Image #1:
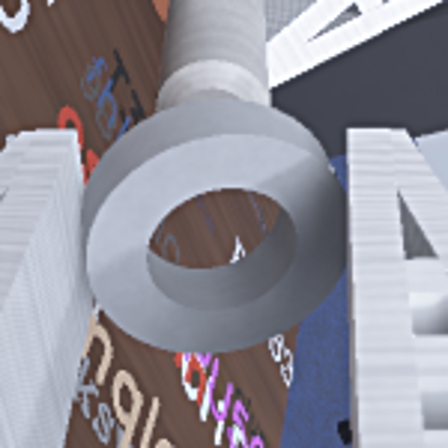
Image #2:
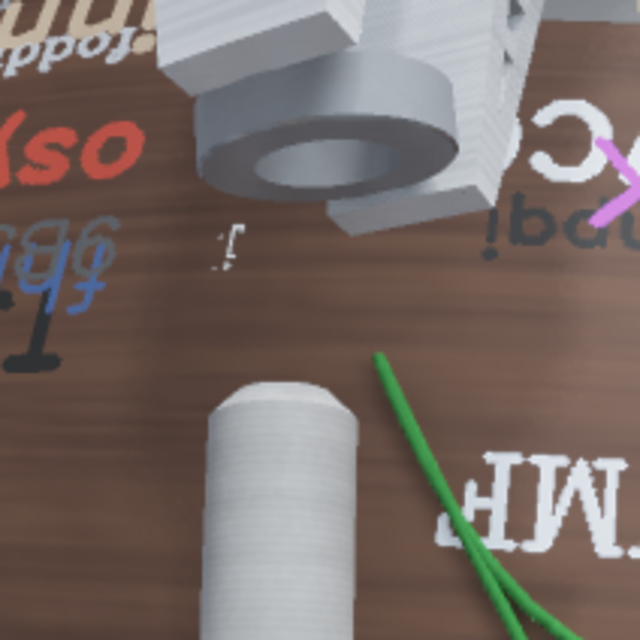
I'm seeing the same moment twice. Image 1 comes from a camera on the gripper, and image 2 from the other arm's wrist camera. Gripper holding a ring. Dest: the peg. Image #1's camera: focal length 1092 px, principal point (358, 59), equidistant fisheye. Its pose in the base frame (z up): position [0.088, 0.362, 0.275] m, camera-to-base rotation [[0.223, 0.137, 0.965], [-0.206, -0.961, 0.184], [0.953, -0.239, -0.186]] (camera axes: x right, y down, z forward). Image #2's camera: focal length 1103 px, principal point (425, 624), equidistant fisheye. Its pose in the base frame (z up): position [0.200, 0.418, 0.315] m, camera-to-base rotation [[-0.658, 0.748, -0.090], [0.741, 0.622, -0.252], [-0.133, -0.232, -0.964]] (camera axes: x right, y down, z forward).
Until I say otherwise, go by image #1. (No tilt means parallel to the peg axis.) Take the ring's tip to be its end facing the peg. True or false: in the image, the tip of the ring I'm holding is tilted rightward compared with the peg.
False

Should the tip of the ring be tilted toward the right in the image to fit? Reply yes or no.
yes

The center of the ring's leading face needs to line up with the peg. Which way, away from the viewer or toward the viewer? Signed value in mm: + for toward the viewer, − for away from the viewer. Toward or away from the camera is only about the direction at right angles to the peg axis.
-3.2
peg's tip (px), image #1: (212, 121)
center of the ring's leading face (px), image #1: (209, 211)
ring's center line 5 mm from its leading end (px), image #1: (221, 248)
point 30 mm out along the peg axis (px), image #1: (209, 331)
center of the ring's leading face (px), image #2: (328, 164)
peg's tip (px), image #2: (284, 395)
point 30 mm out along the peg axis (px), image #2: (301, 65)
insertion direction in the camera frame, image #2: [-0.01, 1.00, -0.09]
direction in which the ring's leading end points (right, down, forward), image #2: [0.08, 0.99, 0.10]
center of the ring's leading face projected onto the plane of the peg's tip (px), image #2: (319, 389)
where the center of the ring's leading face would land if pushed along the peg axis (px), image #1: (212, 92)
